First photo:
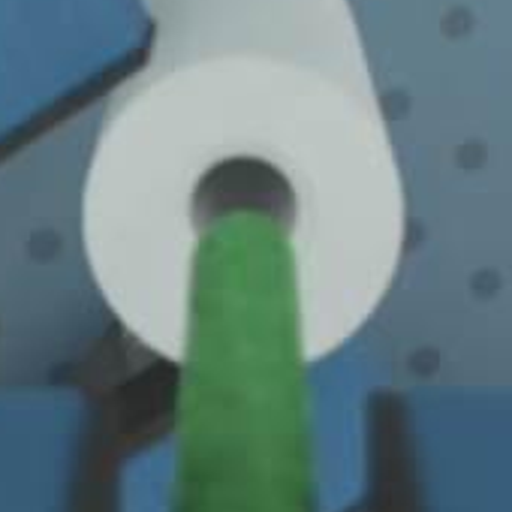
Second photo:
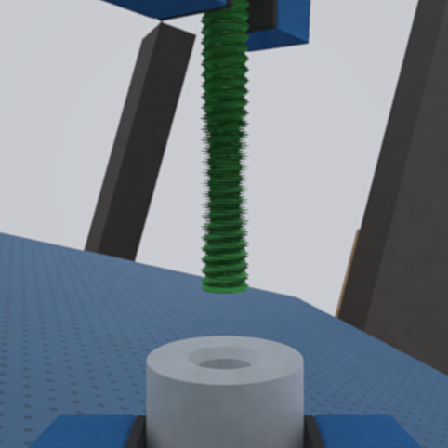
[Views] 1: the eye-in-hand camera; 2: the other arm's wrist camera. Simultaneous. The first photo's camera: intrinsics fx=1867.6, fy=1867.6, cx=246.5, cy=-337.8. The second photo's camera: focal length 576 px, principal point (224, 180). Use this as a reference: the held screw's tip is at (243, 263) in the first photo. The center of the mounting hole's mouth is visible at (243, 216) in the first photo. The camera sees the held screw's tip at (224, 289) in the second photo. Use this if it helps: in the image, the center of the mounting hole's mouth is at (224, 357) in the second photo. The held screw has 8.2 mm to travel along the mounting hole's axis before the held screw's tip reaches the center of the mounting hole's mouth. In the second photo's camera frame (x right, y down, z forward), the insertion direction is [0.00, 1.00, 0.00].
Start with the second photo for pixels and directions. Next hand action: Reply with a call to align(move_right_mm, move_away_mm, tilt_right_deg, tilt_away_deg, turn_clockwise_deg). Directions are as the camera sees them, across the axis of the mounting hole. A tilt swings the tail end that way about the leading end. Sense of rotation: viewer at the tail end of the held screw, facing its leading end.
align(0.0, 0.0, 0, 0, 0)
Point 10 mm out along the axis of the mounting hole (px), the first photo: (243, 274)
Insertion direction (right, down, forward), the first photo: [0.00, -0.01, 1.00]
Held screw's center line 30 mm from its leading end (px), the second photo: (224, 42)
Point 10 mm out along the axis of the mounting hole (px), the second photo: (224, 274)
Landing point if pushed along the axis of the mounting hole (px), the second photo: (224, 357)
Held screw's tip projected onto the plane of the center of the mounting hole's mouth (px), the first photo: (243, 216)
